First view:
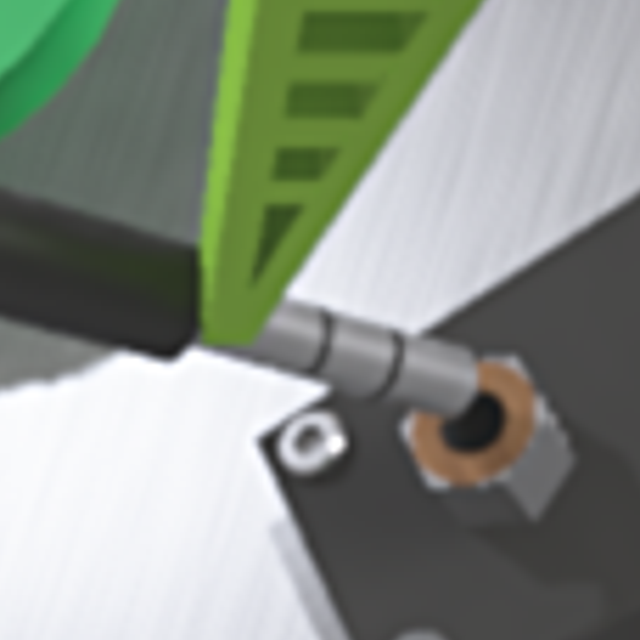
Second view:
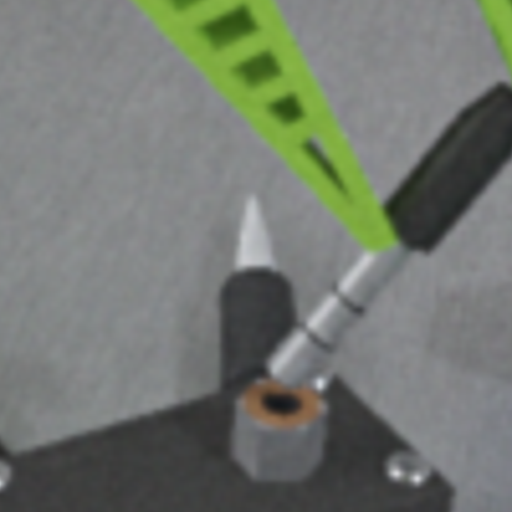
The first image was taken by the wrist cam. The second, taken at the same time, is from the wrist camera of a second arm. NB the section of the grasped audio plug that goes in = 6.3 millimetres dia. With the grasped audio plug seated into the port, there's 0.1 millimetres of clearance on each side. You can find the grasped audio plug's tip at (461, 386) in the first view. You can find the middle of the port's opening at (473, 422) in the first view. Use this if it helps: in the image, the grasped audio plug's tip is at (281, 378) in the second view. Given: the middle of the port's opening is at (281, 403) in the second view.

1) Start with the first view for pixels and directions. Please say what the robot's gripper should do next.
Swing the grasped audio plug's top 33.6 degrees right, pivoting on its tip. Move the grasped audio plug 0.6 mm left and 1.0 mm down in the image. Then push it straight in.
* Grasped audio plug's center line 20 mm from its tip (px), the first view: (278, 333)
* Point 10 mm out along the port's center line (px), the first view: (439, 377)
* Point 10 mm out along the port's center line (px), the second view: (286, 348)
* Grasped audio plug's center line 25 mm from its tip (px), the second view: (384, 256)
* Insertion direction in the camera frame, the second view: [0.03, 0.79, 0.61]
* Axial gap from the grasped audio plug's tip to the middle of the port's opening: 5.3 mm
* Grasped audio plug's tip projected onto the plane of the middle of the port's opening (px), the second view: (278, 407)
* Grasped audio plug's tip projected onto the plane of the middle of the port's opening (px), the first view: (479, 410)
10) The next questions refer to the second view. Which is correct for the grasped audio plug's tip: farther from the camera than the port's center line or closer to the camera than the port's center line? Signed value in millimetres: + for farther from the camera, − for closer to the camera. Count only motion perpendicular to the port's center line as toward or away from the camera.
-1.1
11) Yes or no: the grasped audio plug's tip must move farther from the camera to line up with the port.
Yes
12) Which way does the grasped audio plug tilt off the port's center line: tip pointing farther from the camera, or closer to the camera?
Closer
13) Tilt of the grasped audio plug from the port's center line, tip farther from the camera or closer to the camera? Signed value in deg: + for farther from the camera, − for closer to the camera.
-8.0
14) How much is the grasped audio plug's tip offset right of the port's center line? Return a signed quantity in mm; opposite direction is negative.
-0.4
